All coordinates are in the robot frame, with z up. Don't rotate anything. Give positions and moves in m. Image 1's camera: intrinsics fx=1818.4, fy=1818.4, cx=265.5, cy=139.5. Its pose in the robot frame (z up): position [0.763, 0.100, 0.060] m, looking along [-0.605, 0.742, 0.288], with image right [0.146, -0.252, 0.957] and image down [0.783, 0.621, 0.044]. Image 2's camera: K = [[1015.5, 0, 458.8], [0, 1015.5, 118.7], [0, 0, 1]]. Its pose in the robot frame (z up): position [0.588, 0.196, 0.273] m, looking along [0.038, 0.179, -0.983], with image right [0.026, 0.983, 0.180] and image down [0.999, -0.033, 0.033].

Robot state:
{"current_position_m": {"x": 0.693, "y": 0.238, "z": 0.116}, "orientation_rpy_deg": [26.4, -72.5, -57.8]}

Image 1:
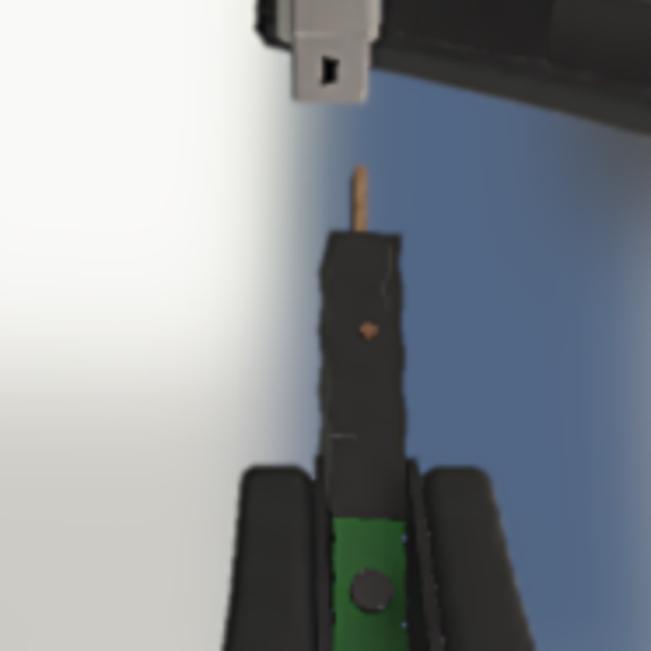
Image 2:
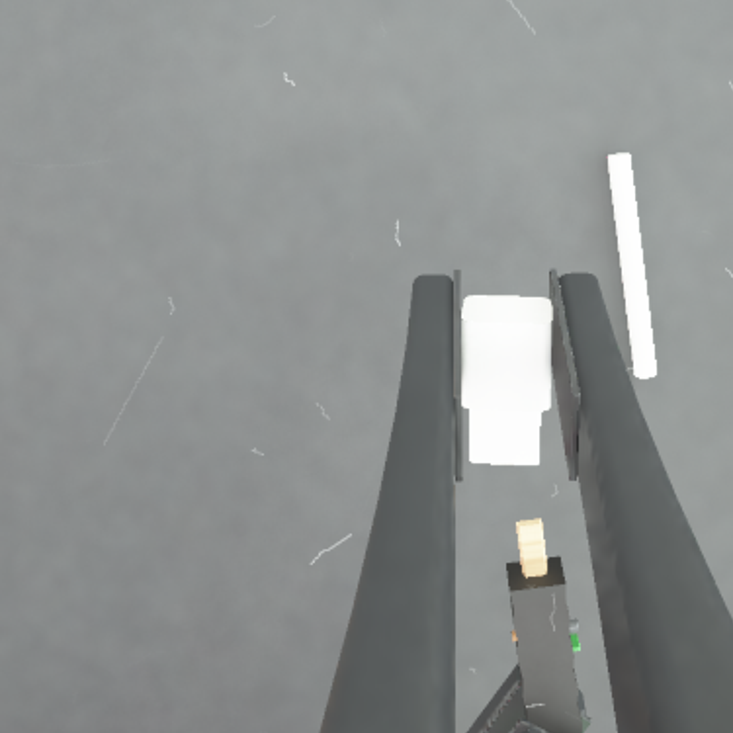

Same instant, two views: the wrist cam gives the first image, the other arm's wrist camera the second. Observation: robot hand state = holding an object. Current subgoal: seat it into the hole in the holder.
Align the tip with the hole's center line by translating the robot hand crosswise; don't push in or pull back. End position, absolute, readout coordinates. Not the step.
{"x": 0.692, "y": 0.235, "z": 0.112}

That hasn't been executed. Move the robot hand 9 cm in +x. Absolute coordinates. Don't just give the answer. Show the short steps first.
Now at {"x": 0.693, "y": 0.238, "z": 0.116}
Move by {"x": 0.090, "y": 0.000, "z": 0.000}
x: 0.693 + 0.090 = 0.783
y: 0.238 + 0.000 = 0.238
z: 0.116 + 0.000 = 0.116
Answer: {"x": 0.783, "y": 0.238, "z": 0.116}

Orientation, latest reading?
[26.4, -72.5, -57.8]
